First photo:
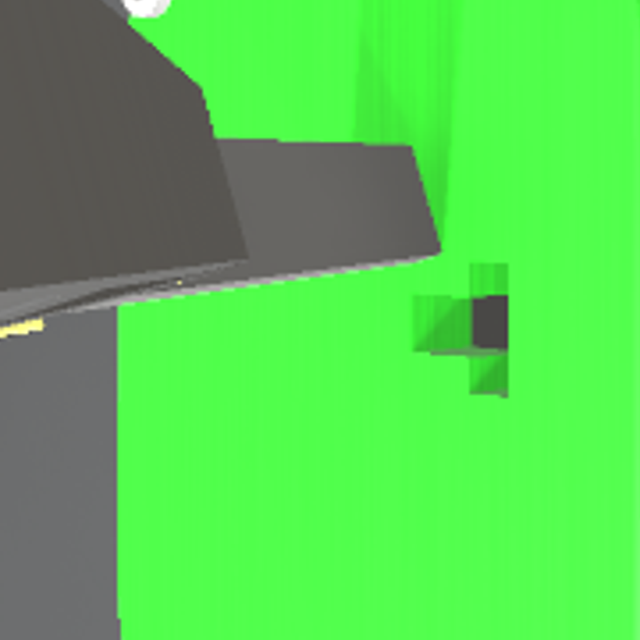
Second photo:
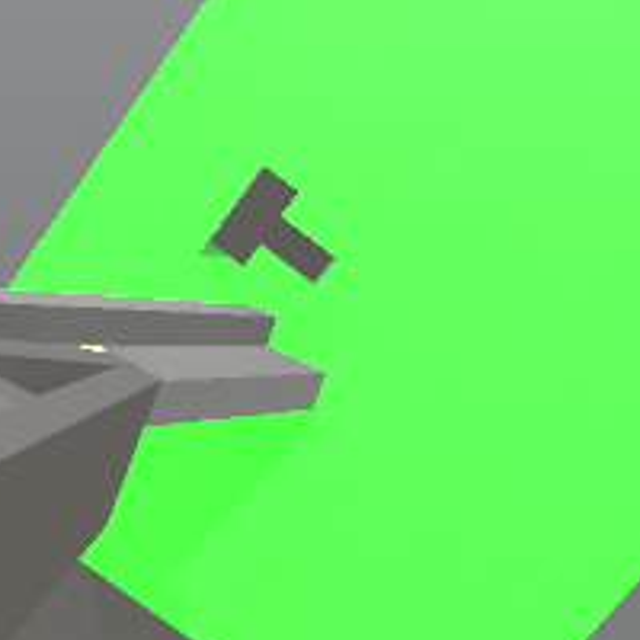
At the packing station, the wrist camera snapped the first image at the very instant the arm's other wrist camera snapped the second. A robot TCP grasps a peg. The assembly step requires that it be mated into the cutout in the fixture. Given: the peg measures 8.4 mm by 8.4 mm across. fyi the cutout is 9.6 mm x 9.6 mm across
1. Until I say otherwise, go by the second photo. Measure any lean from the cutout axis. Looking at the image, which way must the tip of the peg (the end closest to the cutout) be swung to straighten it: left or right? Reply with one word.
left

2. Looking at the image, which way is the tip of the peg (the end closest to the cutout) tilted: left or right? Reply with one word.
right

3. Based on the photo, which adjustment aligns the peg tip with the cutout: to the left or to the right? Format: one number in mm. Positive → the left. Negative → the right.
0.2

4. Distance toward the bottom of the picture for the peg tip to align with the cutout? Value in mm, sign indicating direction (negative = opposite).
-10.2

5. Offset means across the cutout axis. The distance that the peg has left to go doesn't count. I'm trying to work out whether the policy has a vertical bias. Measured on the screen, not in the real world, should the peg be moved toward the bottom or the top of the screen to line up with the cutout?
Top

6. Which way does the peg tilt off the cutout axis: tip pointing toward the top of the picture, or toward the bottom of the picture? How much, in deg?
13° down

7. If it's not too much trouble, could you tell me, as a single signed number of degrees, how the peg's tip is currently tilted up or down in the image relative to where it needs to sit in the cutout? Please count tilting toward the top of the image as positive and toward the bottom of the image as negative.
-13°

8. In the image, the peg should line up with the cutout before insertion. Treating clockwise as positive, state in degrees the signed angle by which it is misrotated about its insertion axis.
-17°

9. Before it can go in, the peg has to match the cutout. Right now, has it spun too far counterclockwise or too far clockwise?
counterclockwise
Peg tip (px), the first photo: (377, 215)
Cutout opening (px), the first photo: (458, 326)
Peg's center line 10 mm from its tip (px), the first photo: (319, 219)
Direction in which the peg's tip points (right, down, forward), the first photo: [0.37, 0.00, 0.93]
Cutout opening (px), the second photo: (276, 245)
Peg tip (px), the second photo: (276, 370)
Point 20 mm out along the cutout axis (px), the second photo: (241, 297)
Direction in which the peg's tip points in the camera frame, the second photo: [0.37, 0.00, 0.93]
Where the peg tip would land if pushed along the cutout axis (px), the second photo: (279, 364)
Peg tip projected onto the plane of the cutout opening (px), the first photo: (397, 215)

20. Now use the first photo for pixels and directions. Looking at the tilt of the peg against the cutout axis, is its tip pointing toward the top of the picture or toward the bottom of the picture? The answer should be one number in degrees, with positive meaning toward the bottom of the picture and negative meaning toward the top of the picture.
-2

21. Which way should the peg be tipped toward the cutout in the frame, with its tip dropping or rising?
dropping
